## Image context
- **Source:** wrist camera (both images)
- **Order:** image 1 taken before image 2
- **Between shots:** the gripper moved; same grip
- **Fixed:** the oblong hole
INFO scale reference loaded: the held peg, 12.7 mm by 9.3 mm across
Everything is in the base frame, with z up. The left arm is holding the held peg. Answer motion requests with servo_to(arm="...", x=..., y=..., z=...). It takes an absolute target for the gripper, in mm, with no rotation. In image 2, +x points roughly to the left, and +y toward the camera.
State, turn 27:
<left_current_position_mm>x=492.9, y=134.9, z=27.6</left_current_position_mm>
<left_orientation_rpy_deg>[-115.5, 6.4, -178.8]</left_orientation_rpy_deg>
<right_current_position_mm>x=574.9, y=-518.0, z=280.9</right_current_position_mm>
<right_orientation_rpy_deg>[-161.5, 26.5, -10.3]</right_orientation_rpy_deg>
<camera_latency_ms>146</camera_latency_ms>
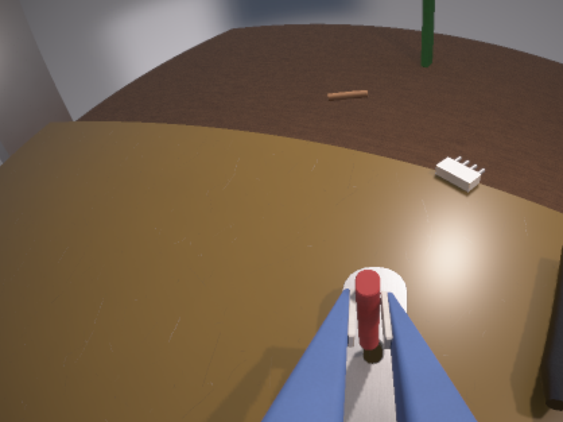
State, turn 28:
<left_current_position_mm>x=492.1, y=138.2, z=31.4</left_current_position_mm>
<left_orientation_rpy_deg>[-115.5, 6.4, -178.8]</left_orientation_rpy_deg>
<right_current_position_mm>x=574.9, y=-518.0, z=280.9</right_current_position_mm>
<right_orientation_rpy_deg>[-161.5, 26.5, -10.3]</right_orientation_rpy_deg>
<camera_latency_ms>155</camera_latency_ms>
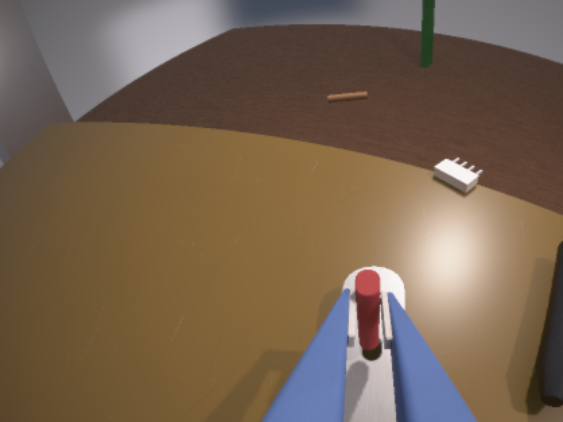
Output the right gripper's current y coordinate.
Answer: -518.0
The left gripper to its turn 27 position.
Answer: servo_to(arm="left", x=492.9, y=134.9, z=27.6)
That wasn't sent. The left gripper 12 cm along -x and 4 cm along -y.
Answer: servo_to(arm="left", x=372.1, y=98.2, z=31.4)
